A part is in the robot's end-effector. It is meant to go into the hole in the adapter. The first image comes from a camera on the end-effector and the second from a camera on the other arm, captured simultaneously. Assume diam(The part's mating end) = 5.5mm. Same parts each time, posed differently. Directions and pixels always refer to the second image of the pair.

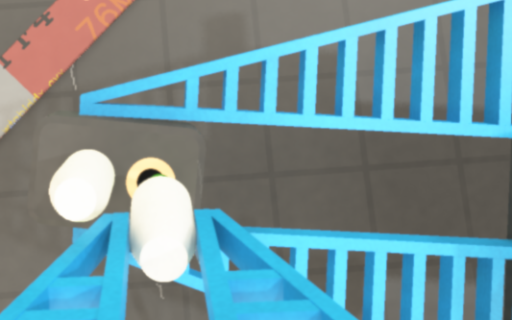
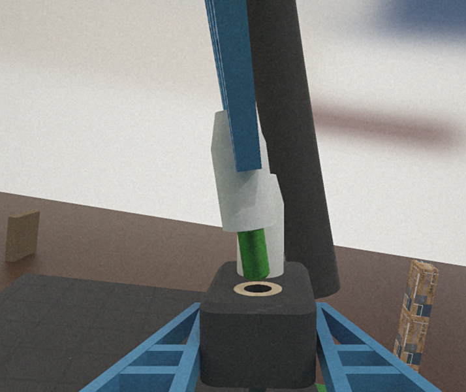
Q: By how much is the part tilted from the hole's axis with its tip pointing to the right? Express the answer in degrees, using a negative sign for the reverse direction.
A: +8

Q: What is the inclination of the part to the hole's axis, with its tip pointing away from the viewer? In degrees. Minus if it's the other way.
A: 0

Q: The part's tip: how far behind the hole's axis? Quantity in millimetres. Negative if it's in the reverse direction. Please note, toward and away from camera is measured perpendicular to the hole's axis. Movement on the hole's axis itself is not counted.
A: -1.9

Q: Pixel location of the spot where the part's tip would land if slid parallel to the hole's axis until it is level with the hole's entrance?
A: (257, 291)

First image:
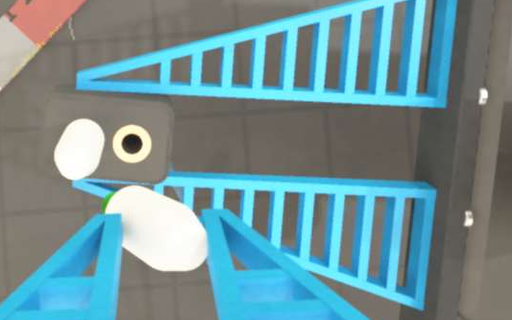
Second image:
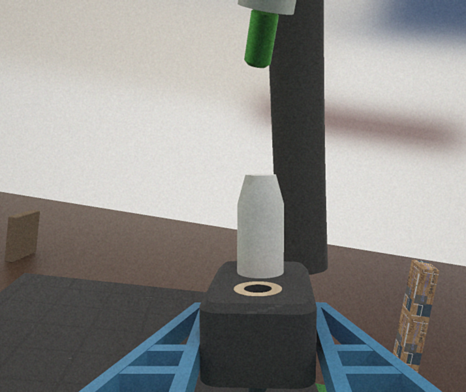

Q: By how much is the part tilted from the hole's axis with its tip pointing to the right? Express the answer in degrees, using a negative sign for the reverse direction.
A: -9

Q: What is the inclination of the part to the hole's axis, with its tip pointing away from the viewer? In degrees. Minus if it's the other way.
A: +22

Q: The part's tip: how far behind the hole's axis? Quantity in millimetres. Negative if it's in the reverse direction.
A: +2.5

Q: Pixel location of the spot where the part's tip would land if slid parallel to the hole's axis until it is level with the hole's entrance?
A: (256, 285)

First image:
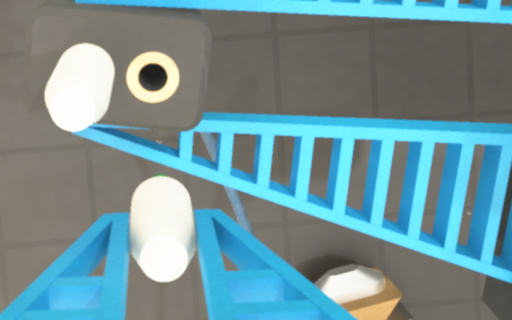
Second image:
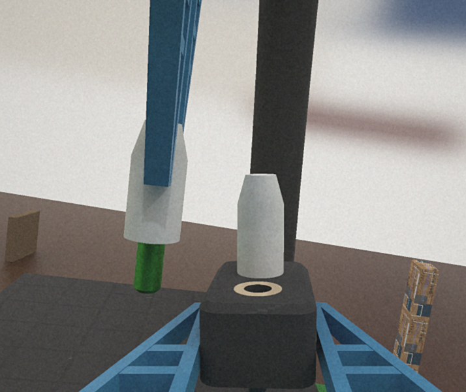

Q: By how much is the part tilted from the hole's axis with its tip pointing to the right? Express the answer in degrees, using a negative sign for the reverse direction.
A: -7

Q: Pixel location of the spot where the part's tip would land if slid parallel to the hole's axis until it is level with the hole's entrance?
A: (146, 292)
